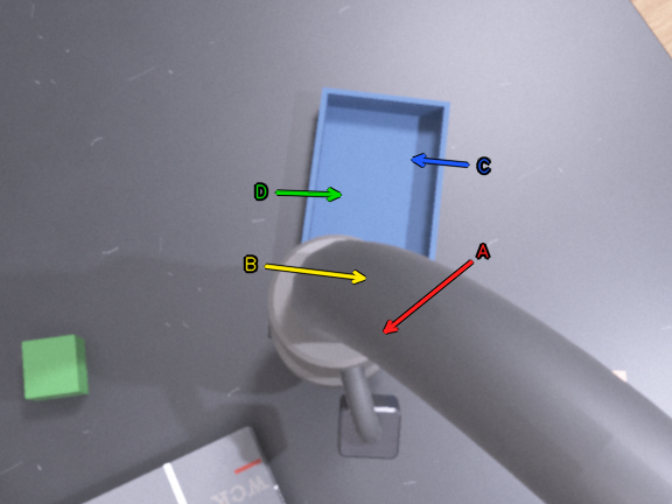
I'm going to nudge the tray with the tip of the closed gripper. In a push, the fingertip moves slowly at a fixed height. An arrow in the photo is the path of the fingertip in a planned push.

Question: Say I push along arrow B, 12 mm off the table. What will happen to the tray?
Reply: It slides, and turns counterclockwise by about 25° (seen from above).
